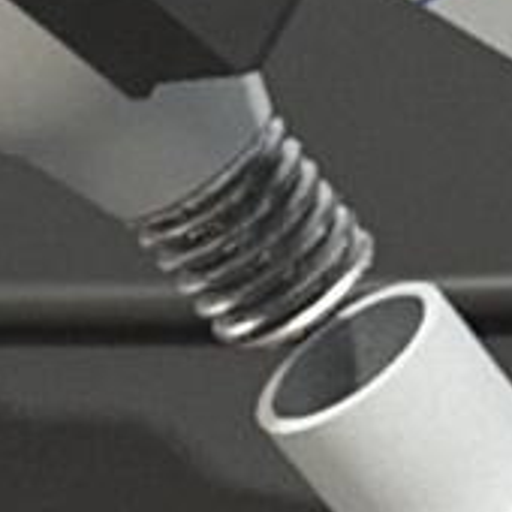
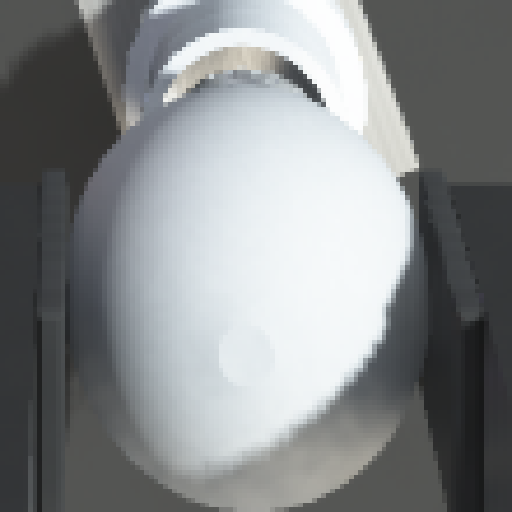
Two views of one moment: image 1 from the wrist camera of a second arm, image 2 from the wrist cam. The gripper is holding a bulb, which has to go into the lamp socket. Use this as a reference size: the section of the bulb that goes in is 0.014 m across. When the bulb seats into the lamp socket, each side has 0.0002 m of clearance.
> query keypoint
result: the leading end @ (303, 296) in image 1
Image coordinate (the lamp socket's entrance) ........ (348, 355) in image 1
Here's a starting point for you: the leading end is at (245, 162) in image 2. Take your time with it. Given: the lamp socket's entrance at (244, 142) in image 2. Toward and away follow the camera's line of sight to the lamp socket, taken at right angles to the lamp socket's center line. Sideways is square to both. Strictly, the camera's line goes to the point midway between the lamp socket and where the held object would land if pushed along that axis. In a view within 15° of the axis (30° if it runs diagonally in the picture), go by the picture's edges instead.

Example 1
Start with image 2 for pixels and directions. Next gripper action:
It's lined up and straight, so slide it straight in.
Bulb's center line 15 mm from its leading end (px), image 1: (183, 147)
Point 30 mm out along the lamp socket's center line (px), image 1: (107, 55)
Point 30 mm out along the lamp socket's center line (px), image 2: (245, 264)
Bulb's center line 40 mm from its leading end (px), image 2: (246, 349)
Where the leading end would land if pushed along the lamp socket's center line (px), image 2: (244, 140)
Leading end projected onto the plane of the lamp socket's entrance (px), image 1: (349, 354)
